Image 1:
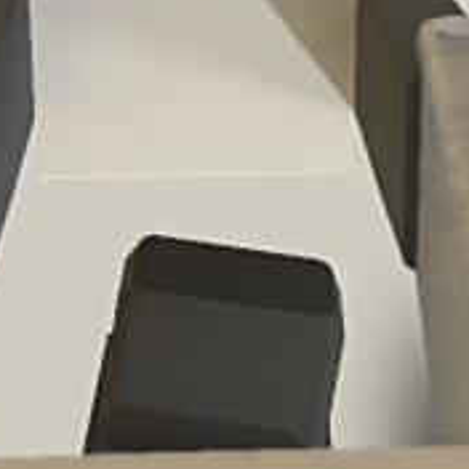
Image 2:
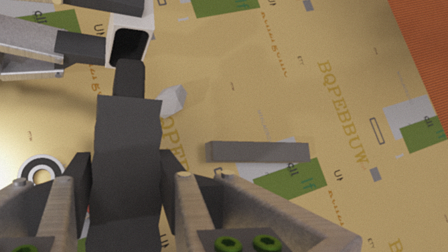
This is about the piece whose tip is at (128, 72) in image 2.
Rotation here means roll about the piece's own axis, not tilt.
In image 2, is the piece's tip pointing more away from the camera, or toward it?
Away

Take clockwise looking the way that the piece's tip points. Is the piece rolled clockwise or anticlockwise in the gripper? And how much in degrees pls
6° clockwise

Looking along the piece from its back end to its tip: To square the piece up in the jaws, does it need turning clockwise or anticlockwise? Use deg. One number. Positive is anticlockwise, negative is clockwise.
6
